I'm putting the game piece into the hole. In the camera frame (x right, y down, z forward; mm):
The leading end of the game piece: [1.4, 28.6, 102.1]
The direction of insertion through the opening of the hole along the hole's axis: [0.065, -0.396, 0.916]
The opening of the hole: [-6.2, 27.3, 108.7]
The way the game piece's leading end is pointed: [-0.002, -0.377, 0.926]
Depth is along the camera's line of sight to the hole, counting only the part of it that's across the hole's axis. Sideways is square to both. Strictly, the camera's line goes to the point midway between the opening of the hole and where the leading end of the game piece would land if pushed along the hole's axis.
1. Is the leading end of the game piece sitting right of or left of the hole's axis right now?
Right
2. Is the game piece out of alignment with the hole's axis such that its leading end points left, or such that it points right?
Left
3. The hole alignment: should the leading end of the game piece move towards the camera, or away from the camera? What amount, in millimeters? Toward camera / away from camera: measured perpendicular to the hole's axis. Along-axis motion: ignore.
Away, 2.4 mm
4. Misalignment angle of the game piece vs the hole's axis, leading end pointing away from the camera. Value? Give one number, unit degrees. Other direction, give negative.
2
